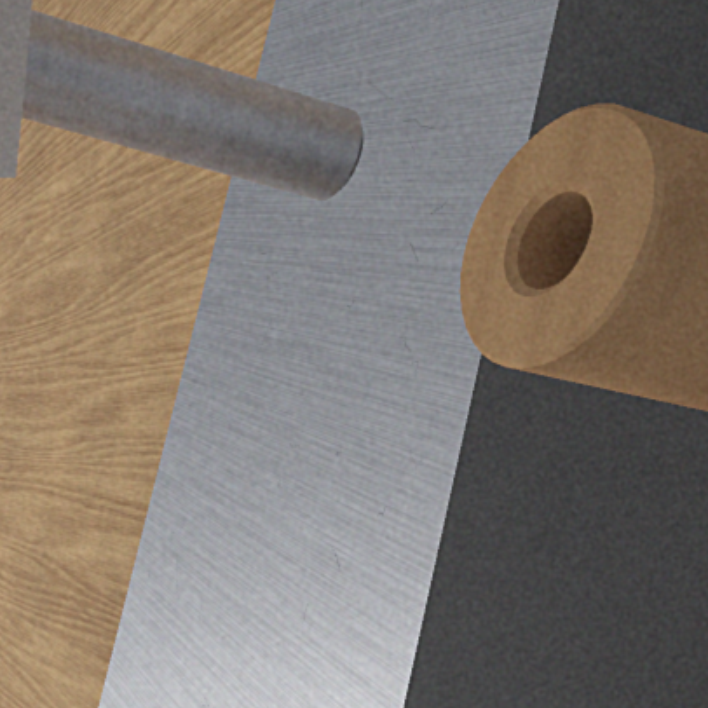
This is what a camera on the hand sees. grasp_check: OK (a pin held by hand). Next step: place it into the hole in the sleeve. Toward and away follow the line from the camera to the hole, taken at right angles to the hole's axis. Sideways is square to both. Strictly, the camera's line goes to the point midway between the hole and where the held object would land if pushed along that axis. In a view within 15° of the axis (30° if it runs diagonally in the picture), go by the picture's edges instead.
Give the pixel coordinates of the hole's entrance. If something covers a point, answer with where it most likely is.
(546,239)

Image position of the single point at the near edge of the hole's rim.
(578,248)

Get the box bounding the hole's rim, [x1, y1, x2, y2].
[510, 189, 585, 287]

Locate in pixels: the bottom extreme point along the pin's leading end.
(327,194)

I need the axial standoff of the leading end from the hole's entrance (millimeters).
14.2 mm

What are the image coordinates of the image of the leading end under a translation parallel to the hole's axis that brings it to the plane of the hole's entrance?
(495,200)

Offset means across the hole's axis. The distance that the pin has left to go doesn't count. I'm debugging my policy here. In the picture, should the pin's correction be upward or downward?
Downward

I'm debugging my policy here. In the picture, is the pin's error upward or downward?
Upward

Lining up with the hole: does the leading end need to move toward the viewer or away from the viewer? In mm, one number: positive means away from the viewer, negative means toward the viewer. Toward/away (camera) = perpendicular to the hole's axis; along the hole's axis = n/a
-7.4

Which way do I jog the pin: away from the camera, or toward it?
toward

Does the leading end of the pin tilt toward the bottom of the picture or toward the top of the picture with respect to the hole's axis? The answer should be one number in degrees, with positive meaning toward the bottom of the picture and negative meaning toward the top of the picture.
1
